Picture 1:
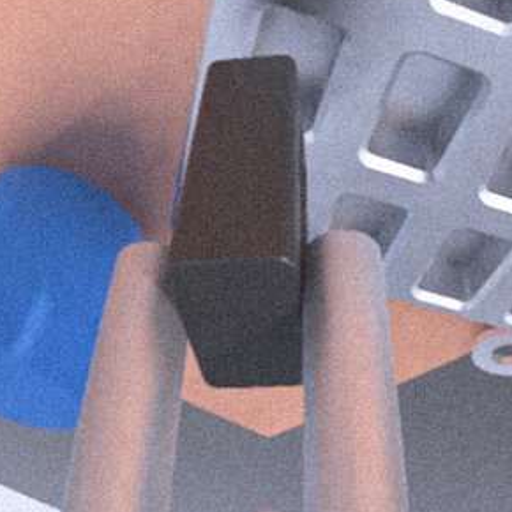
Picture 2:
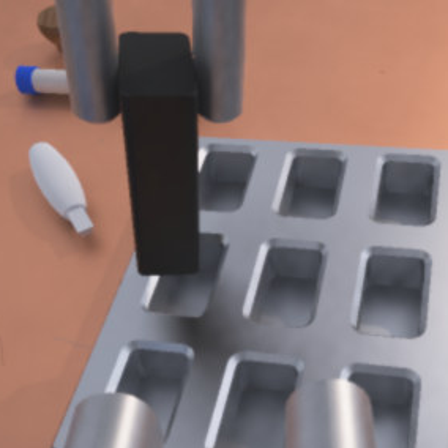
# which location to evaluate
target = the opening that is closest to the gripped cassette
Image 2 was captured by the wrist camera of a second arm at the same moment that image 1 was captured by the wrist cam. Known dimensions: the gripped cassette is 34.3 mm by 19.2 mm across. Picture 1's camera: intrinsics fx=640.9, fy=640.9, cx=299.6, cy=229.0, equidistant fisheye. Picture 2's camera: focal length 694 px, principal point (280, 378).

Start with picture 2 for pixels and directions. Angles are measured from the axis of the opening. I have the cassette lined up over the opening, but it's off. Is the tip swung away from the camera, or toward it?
Toward the camera.

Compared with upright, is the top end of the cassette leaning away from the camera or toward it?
away

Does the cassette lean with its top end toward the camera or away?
away

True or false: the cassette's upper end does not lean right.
false

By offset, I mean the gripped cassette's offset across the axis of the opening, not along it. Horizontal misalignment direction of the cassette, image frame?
left

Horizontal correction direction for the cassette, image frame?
right

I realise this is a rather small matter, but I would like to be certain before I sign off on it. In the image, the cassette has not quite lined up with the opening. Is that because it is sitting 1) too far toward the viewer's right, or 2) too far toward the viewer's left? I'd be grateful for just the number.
2

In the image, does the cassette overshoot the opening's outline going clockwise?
No.

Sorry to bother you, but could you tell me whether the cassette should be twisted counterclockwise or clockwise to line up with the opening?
Clockwise

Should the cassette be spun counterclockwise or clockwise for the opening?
Clockwise
